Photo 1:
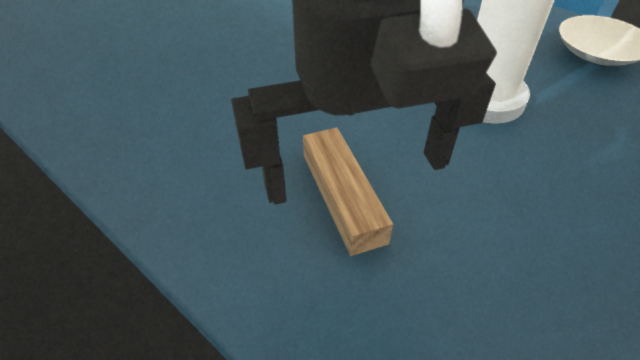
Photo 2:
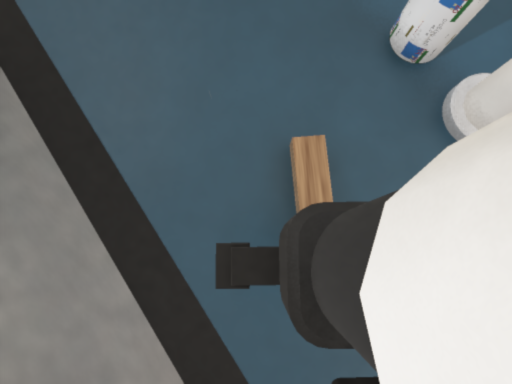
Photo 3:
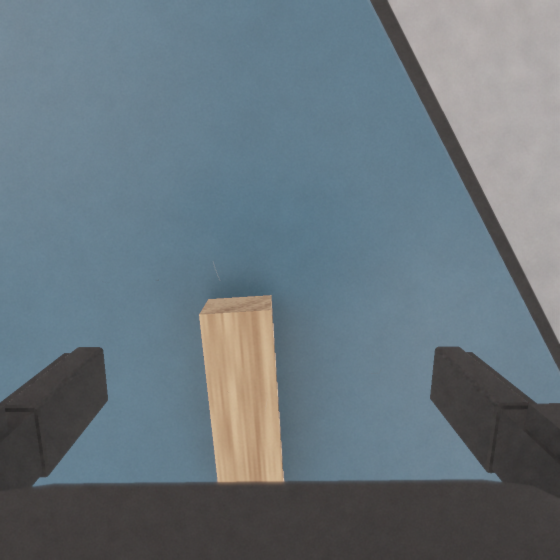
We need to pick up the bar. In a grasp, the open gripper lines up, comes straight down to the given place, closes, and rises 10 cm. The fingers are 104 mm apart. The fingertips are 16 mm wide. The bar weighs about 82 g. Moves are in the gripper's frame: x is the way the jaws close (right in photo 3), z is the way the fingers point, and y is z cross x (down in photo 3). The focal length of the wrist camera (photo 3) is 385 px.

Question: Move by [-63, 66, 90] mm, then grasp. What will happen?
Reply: A finger hits the bar on the way in.

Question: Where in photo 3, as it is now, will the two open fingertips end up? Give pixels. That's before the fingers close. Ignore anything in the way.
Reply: [72, 409] and [252, 408]

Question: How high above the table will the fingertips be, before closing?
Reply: 12 mm
